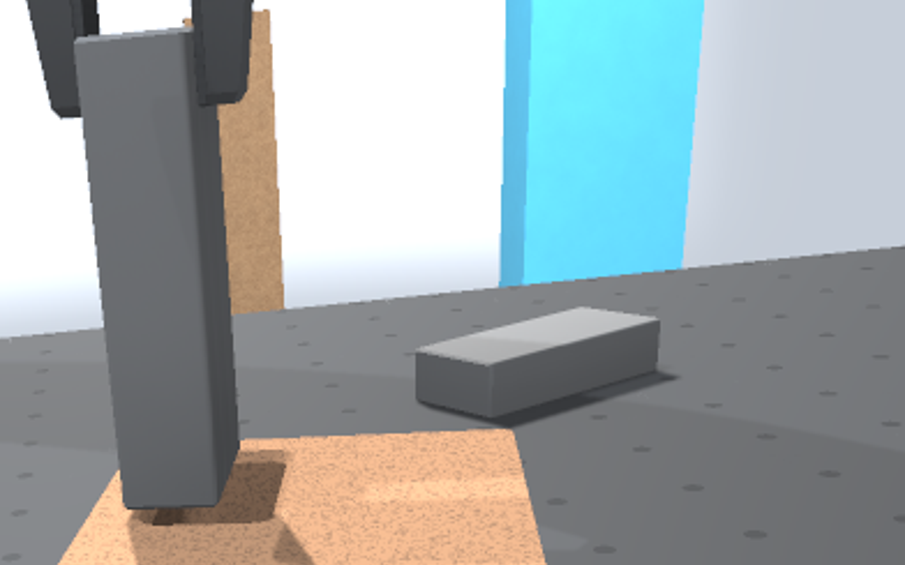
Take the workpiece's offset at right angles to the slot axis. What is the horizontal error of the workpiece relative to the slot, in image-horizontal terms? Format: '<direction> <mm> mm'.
left 7 mm
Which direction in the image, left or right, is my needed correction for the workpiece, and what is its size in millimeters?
Right, 7 mm
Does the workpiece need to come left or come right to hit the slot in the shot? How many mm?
Right, 7 mm
